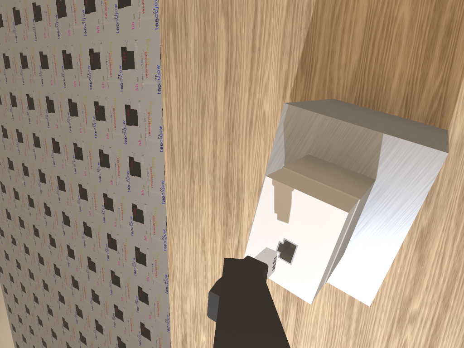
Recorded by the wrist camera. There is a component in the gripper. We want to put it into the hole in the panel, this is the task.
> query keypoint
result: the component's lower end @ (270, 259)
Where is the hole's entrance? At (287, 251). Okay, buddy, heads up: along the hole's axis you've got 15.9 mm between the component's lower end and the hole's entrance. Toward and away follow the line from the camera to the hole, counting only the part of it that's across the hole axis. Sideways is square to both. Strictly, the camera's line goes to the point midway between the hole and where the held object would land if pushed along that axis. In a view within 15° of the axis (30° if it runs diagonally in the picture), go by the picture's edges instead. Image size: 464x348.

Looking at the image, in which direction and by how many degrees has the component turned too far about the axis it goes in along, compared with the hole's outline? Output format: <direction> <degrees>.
counterclockwise 8

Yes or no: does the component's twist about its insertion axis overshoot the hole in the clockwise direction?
No

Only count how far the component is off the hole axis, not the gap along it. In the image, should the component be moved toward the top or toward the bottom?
Bottom

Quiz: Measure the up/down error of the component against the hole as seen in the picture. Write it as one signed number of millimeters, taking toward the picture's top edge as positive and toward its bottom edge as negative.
+3.4 mm
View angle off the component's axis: 40°
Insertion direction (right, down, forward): [0.56, -0.22, 0.79]
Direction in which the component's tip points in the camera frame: [0.56, -0.22, 0.79]
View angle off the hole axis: 37°
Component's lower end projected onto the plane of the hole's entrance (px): (283, 246)
